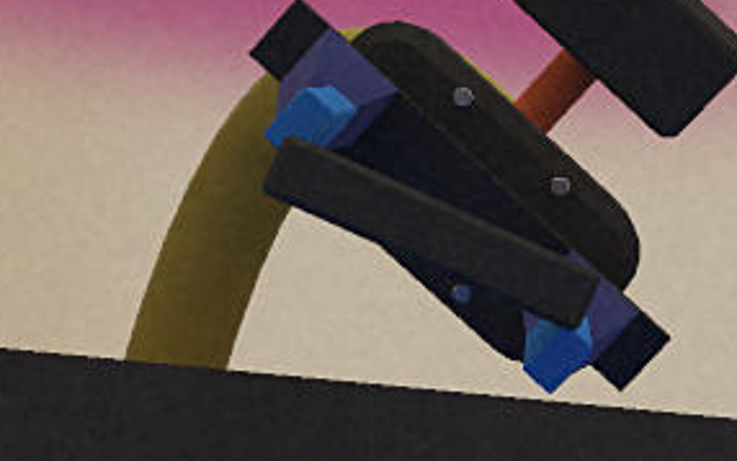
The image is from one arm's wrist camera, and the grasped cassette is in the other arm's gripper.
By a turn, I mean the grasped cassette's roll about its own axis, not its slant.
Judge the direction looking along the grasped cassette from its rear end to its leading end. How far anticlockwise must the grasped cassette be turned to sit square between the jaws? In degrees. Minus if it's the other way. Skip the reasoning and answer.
18
